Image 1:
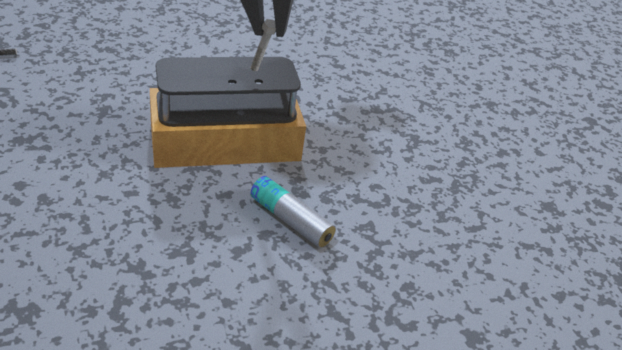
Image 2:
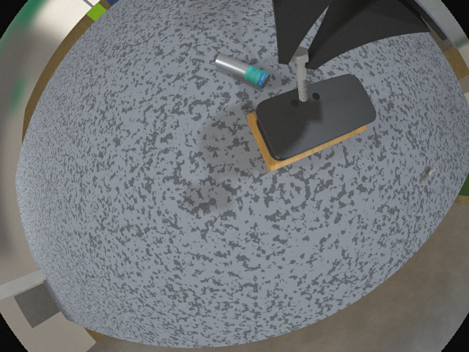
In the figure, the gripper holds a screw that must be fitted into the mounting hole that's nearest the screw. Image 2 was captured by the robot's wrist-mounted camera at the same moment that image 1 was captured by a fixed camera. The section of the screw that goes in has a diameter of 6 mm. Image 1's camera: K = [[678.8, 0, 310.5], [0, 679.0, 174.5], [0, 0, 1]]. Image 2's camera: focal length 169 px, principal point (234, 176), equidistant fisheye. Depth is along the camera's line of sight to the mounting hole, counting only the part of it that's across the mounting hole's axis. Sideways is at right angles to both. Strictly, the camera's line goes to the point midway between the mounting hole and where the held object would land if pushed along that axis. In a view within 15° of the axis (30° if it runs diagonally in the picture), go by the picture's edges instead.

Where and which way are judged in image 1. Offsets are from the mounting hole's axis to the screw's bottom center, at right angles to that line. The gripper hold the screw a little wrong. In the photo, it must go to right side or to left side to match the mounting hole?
Right side
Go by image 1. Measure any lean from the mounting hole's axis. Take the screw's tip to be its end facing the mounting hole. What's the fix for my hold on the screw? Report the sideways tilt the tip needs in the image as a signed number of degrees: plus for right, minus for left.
12°
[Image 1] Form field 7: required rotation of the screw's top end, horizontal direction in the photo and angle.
Left, 12°
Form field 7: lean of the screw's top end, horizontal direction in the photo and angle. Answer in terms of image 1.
Right, 12°
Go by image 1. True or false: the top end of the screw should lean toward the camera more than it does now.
False
